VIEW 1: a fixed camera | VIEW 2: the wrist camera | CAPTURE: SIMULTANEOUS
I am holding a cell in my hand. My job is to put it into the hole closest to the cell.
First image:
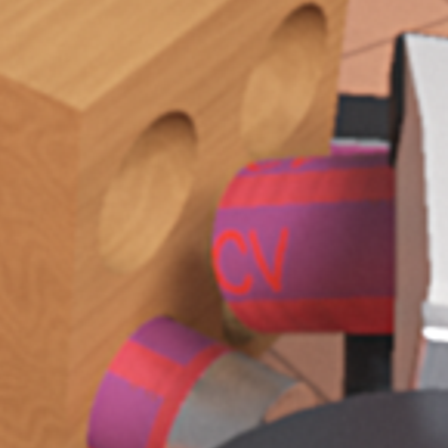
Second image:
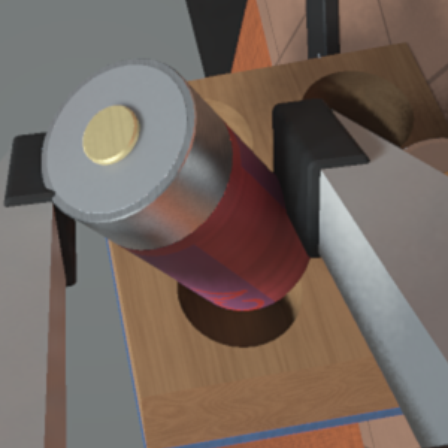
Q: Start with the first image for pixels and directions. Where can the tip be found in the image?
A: x=267, y=247
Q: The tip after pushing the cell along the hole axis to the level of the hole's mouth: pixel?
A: x=147, y=193
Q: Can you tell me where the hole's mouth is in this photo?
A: x=149, y=192
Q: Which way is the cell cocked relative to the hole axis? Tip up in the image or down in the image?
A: down
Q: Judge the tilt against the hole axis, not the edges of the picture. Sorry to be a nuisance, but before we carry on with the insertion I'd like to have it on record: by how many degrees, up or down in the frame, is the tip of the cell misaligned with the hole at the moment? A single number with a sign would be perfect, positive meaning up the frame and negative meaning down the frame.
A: -21°
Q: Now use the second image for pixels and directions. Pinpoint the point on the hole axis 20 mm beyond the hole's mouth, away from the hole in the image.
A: x=246, y=246
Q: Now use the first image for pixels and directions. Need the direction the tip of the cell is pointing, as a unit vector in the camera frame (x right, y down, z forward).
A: [-0.79, 0.01, 0.62]
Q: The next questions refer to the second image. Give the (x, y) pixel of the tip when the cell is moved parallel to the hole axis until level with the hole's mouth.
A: x=239, y=289
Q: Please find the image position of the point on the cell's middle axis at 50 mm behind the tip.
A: x=112, y=136
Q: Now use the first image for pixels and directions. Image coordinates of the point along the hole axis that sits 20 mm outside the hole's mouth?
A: x=259, y=242
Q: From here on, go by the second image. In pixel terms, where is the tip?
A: x=247, y=244
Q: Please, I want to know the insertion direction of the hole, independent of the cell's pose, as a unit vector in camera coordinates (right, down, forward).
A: [0.10, 0.53, 0.84]
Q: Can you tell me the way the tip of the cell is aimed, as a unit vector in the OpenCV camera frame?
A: [0.55, 0.38, 0.75]
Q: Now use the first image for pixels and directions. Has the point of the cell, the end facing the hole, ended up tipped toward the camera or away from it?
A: Away from it
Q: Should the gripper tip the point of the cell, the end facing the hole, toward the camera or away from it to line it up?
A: Toward the camera
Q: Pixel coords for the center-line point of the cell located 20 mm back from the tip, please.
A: x=375, y=242
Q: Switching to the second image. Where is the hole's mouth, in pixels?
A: x=238, y=288
